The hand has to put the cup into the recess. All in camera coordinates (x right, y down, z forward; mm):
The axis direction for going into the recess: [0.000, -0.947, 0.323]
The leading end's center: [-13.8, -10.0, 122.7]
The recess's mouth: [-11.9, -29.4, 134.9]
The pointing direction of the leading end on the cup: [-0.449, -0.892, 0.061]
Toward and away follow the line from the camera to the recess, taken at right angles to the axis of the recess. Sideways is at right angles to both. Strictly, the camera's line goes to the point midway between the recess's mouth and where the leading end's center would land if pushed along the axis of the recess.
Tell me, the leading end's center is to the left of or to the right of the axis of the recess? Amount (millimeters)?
Left, 3 mm

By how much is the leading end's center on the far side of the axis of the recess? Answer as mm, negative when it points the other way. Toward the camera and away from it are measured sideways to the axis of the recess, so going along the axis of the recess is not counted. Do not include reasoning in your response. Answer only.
-5

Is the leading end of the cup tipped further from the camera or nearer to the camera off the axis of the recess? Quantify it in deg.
Nearer, 12°

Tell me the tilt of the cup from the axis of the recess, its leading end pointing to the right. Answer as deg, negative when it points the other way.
-28
